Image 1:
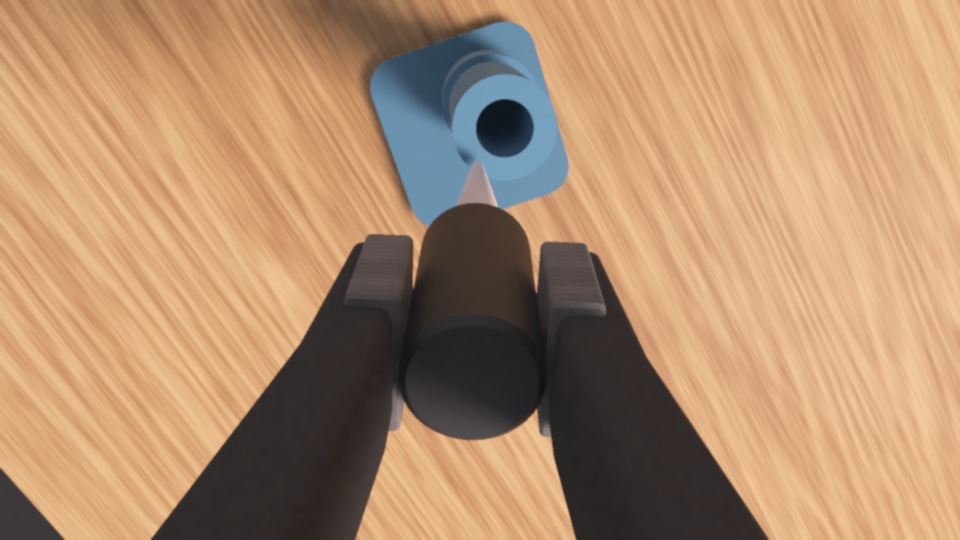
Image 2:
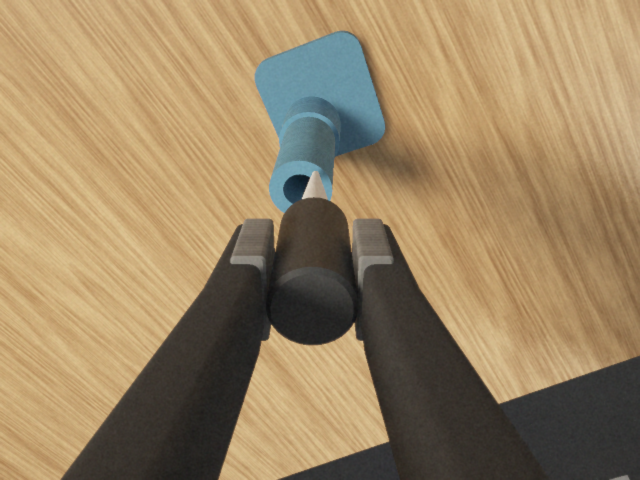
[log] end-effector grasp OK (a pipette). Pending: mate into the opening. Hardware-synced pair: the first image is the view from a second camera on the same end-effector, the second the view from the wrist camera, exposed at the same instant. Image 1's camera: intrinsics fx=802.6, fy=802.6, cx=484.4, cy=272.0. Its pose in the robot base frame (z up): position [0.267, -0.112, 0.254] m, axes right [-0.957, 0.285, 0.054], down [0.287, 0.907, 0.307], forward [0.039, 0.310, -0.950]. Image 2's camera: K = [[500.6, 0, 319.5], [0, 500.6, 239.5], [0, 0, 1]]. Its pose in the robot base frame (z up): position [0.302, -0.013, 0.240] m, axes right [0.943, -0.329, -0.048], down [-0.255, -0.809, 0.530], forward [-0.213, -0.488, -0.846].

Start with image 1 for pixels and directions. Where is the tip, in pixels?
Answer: [477, 165]
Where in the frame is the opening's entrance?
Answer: [504, 128]
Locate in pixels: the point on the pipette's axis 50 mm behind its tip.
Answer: [475, 259]
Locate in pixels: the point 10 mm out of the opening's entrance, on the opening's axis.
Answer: [508, 135]
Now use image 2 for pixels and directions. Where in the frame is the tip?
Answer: [315, 174]
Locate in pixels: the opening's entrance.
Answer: [300, 190]
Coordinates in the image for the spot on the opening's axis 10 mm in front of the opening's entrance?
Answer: [298, 203]
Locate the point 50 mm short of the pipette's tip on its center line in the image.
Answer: [314, 232]
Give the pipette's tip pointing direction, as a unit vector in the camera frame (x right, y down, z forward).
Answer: [0.00, -0.42, 0.91]
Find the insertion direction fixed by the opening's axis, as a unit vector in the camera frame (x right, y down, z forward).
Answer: [0.05, -0.53, 0.85]
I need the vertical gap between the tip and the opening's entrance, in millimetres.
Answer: 3.0 mm
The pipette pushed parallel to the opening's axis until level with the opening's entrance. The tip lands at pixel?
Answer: [316, 170]
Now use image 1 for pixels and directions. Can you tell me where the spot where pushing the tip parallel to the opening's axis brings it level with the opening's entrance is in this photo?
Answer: [477, 163]
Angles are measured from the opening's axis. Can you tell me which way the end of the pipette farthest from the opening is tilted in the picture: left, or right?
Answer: Left
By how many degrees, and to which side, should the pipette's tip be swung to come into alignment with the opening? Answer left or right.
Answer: 3 degrees, left
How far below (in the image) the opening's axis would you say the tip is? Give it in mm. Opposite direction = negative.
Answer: 7.7
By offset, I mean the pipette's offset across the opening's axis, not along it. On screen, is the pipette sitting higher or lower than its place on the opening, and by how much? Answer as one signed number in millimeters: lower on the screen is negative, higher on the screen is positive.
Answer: -7.7 mm
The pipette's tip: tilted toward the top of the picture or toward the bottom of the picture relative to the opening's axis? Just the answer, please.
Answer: Up
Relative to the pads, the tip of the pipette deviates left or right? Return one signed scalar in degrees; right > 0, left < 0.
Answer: 0
